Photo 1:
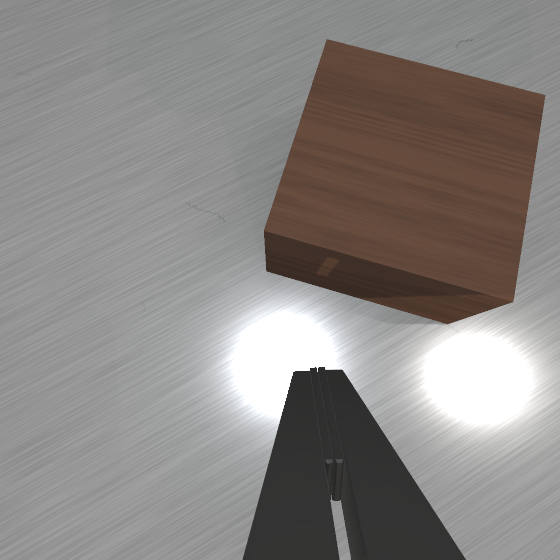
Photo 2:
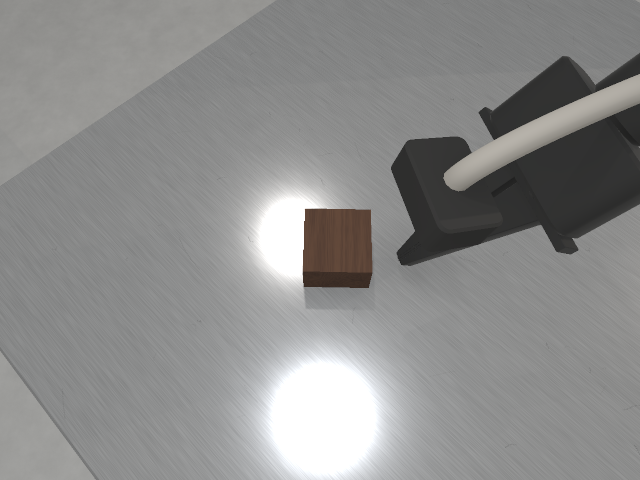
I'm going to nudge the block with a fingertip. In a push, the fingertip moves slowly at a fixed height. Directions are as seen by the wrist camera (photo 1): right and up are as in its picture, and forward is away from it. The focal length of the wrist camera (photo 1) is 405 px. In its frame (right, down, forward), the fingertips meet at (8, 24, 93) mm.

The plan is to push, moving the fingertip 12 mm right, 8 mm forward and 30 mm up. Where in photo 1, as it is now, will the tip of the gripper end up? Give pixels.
(363, 257)

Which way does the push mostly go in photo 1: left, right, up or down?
up

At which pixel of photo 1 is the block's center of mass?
(391, 192)

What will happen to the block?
It slides along with almost no turn.

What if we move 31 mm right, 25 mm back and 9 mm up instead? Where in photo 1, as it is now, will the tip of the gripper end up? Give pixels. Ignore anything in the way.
(510, 367)

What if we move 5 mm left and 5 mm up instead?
(294, 362)
